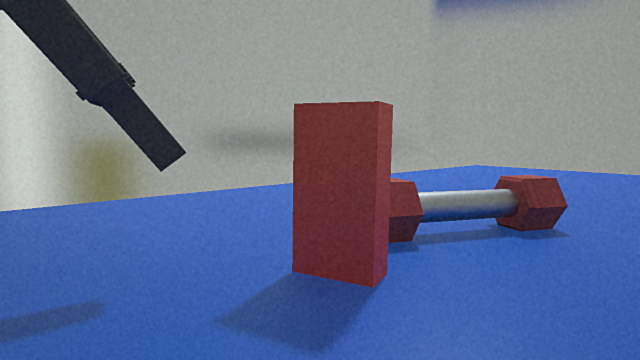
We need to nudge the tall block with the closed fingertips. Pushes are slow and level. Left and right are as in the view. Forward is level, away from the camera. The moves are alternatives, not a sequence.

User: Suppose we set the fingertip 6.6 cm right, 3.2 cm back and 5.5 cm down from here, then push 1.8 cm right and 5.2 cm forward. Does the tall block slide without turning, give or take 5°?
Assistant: No.

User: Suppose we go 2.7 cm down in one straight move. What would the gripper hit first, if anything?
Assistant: Nothing

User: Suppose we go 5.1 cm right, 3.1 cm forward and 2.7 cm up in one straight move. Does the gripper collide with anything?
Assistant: No.

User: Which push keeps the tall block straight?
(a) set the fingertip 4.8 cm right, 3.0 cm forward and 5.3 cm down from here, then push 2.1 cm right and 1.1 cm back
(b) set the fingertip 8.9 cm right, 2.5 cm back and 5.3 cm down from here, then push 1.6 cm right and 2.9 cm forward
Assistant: (a)
